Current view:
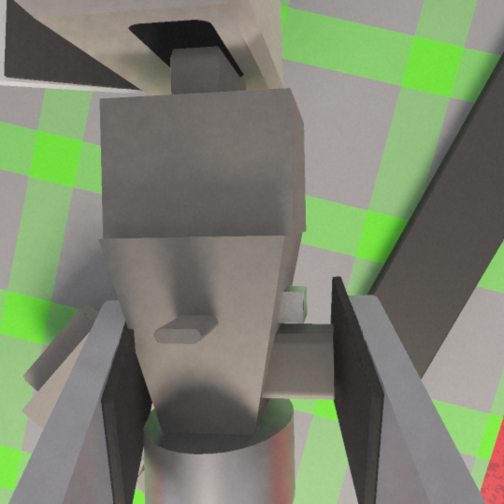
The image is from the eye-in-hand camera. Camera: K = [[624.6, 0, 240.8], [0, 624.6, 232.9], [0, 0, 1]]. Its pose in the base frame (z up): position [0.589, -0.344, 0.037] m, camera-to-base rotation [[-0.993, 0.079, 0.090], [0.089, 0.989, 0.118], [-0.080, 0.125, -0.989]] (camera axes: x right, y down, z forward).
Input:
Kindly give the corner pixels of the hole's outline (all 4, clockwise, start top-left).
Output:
(123, 24), (208, 18), (245, 77), (184, 80)
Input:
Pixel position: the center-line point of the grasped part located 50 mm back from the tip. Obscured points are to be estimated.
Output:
(220, 363)
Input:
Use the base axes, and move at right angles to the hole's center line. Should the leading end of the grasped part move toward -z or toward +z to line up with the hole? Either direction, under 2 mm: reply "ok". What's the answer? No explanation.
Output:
+z
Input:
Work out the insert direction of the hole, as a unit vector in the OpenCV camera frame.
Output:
[-0.02, -1.00, -0.02]
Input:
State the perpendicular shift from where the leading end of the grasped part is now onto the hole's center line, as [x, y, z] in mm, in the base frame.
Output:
[1.8, -1.1, 9.1]
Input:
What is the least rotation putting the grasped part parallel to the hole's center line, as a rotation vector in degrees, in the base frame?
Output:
[0, 0, 0]
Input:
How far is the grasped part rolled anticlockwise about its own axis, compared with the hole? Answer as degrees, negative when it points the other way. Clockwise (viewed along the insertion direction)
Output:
0
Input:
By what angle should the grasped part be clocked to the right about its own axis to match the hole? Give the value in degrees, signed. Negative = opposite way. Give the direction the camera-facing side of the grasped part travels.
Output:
0
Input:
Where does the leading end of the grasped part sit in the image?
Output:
(213, 70)
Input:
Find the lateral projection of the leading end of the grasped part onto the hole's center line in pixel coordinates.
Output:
(194, 56)
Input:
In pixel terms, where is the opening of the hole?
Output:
(194, 55)
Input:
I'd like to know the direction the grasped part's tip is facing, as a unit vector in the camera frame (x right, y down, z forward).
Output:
[-0.02, -1.00, -0.01]
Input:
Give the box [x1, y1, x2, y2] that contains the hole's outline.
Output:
[123, 18, 245, 80]
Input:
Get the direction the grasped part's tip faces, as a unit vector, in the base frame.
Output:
[-0.06, -0.99, -0.11]
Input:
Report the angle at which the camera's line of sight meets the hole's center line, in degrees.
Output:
75°
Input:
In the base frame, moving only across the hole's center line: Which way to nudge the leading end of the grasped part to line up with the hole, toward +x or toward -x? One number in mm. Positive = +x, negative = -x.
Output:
+1.8
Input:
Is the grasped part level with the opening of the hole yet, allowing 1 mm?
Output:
Yes
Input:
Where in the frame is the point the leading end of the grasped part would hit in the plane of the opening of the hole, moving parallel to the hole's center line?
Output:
(213, 69)
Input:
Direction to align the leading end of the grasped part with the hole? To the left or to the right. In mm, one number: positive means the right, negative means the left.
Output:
-3.1
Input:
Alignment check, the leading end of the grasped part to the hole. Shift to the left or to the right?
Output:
Left
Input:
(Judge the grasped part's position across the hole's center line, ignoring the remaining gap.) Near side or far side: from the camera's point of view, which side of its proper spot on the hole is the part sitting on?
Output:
Far side
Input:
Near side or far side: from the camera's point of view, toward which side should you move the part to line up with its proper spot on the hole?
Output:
Near side
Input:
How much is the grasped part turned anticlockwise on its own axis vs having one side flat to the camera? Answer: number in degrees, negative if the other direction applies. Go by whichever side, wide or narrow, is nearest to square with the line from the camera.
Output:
+11
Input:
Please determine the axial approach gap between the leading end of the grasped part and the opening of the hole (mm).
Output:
0.2 mm
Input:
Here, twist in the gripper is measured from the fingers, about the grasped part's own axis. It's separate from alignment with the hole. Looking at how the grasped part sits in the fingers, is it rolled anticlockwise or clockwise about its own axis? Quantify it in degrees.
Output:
Anticlockwise, 9°
